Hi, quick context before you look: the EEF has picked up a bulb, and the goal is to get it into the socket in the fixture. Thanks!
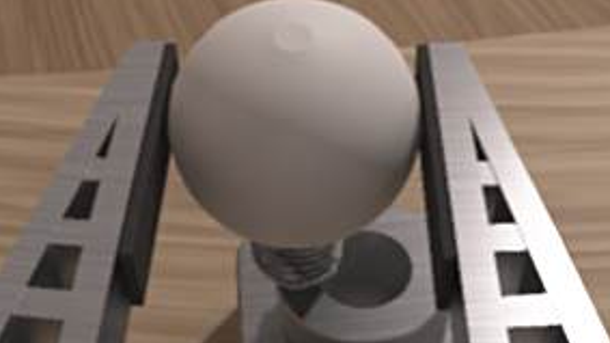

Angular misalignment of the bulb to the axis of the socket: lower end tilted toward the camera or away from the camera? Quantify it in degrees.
Away, 5.7 deg

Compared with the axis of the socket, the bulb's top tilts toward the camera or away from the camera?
Toward

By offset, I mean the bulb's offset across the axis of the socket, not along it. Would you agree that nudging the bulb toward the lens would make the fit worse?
No

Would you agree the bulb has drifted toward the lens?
No

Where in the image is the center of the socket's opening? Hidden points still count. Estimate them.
[364, 268]

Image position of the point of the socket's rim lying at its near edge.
[367, 308]

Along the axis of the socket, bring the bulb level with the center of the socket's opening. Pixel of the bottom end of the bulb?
[297, 258]

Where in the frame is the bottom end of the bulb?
[296, 251]

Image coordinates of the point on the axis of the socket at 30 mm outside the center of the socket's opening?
[364, 110]
